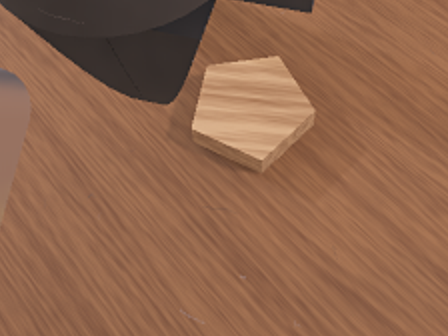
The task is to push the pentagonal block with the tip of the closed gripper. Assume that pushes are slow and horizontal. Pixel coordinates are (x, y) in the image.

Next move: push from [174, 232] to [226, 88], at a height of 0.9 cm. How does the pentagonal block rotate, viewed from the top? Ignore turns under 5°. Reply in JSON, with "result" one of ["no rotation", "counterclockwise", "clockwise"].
{"result": "clockwise"}
